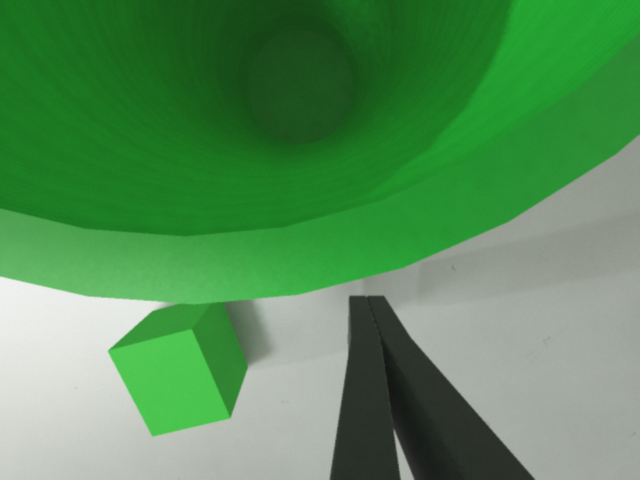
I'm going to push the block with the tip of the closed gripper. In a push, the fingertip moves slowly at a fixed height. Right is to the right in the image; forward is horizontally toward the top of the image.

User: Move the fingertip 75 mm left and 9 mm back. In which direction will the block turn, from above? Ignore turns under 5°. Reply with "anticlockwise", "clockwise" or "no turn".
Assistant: anticlockwise

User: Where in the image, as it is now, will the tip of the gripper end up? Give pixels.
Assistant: (166, 339)

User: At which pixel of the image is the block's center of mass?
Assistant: (187, 360)

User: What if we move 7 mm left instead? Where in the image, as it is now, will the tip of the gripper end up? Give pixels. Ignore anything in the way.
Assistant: (347, 318)
